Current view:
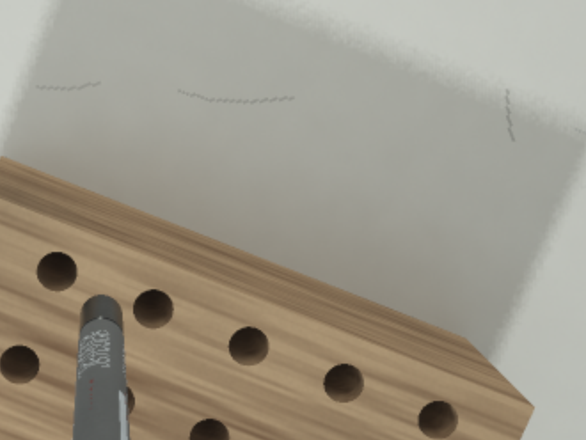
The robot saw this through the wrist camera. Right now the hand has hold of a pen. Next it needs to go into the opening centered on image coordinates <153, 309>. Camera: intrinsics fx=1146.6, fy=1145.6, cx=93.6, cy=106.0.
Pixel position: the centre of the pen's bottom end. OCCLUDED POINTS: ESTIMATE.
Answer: (101, 313)
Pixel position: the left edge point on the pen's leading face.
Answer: (86, 314)
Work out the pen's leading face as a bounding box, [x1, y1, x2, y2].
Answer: [86, 298, 116, 328]
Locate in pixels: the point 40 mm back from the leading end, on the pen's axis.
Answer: (101, 401)
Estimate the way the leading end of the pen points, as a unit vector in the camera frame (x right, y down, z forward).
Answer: [0.01, -0.12, 0.99]
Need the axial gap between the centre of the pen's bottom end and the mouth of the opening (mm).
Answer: 19.3 mm
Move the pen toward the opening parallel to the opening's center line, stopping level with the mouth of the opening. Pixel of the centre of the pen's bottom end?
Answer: (101, 282)
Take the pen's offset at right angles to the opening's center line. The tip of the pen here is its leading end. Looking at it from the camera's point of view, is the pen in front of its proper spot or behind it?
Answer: front
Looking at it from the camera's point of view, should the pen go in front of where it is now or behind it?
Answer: behind
